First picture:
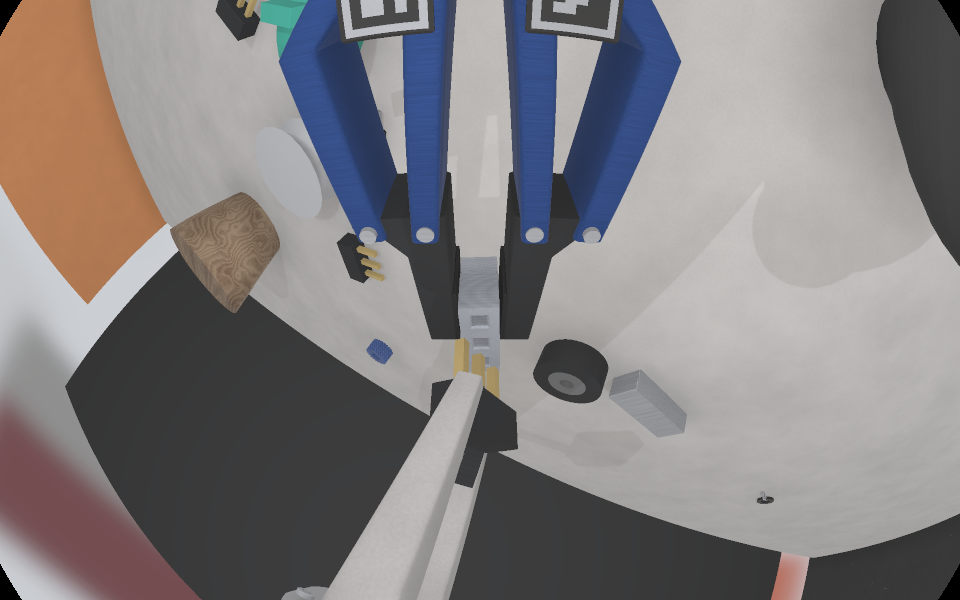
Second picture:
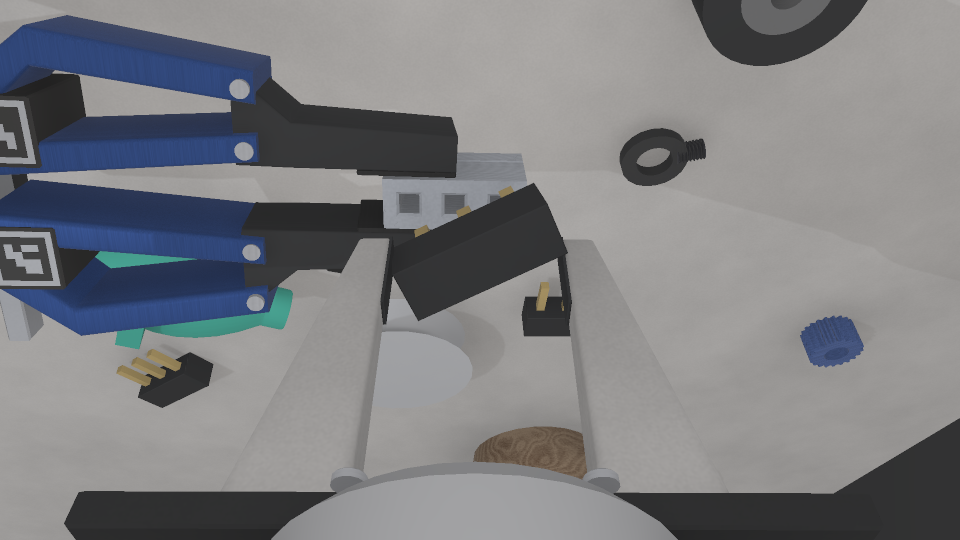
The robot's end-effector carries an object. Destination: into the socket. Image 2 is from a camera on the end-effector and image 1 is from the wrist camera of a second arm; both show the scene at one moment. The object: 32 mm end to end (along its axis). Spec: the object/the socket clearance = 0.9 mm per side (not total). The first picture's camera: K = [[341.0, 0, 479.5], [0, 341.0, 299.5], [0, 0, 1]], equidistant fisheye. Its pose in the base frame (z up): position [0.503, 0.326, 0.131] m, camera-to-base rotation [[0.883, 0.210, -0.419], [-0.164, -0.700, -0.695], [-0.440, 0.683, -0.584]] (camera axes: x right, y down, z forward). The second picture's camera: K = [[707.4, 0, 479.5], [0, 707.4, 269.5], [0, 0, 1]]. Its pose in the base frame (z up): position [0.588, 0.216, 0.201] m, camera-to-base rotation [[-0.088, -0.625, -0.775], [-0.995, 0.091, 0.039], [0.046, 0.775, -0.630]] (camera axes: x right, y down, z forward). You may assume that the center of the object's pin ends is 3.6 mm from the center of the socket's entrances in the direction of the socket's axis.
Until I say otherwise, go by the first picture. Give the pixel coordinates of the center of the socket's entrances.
(480, 343)

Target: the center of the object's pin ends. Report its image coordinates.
(478, 356)

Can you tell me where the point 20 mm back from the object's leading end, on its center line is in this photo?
(478, 407)

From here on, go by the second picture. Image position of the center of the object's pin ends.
(465, 213)

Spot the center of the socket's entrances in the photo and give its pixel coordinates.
(454, 205)

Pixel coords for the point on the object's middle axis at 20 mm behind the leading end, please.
(474, 243)

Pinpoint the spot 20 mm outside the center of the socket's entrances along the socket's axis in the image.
(452, 233)

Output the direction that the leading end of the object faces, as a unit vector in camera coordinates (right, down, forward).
[-0.13, -0.42, 0.90]

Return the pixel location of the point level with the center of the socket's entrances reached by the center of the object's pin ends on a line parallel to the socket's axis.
(465, 209)

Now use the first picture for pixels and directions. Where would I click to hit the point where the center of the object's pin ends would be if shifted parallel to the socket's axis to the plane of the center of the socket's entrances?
(478, 348)

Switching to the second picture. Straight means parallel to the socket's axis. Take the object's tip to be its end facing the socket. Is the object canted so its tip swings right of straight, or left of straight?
Left

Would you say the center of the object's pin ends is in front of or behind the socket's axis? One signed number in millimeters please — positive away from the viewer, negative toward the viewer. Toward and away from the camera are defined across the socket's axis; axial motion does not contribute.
1

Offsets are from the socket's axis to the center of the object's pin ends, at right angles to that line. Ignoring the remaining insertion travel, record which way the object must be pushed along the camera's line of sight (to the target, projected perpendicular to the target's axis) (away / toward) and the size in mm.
Toward, 1 mm

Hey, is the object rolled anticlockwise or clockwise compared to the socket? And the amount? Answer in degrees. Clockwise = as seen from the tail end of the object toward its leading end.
24.8° anticlockwise

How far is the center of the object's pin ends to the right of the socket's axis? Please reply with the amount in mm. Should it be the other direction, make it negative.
3

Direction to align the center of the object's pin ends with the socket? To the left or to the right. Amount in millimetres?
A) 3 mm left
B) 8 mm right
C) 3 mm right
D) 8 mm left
A

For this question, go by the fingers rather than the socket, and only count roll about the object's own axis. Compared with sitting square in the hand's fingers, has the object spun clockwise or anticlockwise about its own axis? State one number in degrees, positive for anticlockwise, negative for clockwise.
24.0

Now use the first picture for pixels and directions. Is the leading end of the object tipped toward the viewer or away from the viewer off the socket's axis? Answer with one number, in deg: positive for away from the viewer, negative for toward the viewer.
-7.3

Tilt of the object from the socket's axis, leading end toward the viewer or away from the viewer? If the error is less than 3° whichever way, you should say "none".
toward
